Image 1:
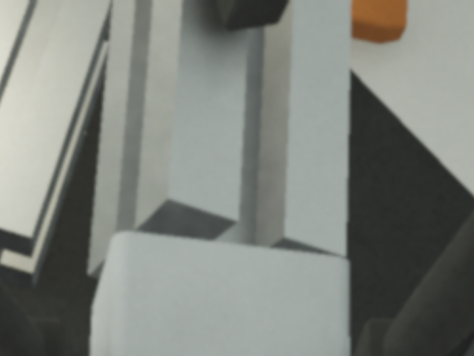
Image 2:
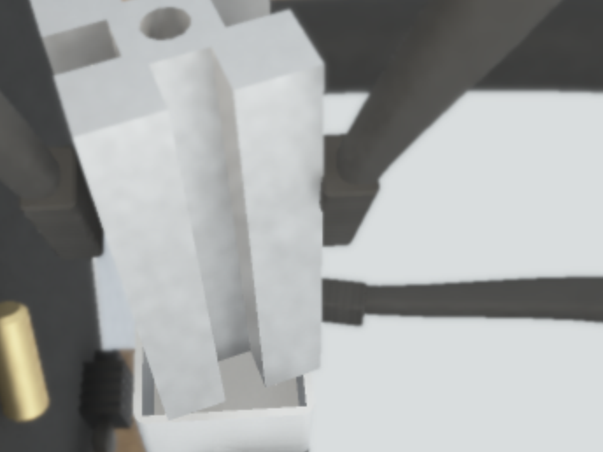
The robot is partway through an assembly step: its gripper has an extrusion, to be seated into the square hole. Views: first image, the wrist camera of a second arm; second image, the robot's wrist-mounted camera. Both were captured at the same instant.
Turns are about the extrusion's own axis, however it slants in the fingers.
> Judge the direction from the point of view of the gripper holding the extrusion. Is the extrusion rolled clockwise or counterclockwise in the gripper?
Counterclockwise
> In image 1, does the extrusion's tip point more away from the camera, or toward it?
Toward
